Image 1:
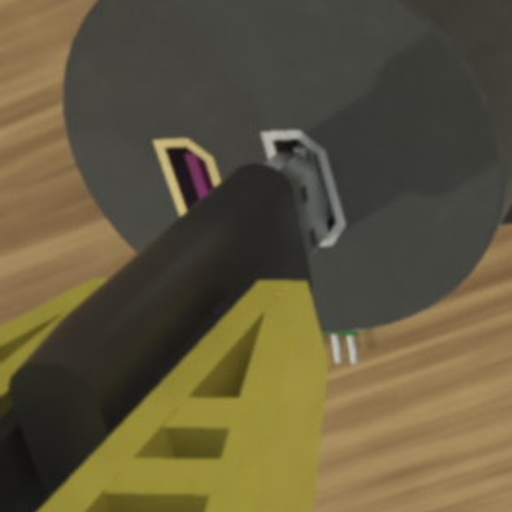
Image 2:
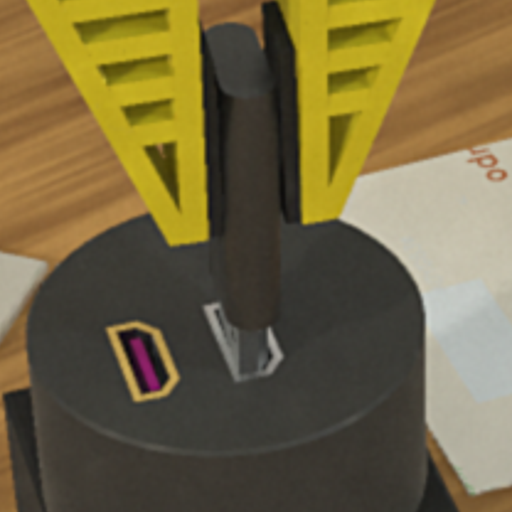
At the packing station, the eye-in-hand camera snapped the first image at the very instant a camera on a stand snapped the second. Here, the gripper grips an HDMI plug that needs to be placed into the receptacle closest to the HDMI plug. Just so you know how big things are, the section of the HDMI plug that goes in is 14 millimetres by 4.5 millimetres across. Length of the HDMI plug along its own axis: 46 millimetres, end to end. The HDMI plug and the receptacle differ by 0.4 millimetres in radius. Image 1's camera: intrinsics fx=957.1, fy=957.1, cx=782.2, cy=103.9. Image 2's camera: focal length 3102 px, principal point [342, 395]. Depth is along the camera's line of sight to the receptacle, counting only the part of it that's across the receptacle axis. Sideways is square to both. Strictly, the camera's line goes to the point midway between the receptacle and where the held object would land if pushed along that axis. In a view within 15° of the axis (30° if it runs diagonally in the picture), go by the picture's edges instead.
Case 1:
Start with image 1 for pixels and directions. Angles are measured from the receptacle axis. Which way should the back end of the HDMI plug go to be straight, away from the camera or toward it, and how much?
Away from the camera, 2.5 degrees.
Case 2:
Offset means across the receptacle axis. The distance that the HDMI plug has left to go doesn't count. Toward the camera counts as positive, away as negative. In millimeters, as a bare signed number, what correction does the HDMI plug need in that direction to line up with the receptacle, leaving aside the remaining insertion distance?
1
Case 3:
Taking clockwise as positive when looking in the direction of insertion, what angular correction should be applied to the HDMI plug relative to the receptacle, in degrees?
-3.8°
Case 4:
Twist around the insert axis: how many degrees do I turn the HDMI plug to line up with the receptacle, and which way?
3.8°, counterclockwise
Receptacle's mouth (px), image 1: [307, 189]
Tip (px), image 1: [305, 200]
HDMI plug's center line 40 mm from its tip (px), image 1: [115, 403]
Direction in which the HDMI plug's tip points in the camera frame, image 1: [-0.03, -0.37, 0.93]
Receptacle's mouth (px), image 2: [245, 338]
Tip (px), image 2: [244, 342]
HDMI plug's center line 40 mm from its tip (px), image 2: [239, 99]
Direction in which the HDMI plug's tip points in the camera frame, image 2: [0.00, 0.78, 0.63]
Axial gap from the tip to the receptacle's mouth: 0 mm
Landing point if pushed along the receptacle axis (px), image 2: [245, 344]
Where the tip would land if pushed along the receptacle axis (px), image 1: [306, 198]
